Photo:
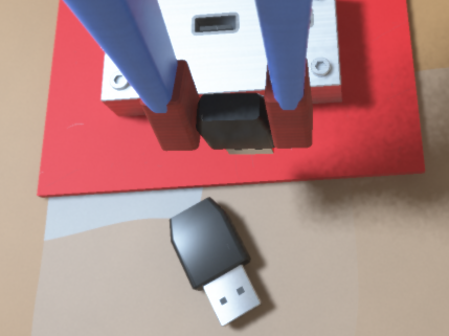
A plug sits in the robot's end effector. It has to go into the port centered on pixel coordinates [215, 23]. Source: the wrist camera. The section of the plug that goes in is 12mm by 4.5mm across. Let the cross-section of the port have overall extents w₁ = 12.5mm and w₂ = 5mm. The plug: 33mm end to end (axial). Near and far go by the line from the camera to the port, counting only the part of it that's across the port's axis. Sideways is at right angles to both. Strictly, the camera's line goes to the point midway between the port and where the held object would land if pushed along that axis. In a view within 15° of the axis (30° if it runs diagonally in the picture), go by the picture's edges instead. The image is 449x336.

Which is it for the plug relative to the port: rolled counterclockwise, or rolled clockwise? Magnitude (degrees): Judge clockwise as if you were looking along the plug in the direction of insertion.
Clockwise, 3°

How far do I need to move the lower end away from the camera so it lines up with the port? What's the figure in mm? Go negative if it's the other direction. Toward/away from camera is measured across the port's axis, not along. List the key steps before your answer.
Lower end at (251, 146), port at (215, 23)
Gap along the axis ≈ 8.2 mm
Pushed straight in, it lands at (256, 153)
Its miss has a component of 134.4 px closer to the camera
Scale that way ≈ 3.2 px/mm
Offset = 134.4 / 3.2 = 42.0 mm
Answer: 42.0

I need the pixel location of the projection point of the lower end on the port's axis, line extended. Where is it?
(209, 11)
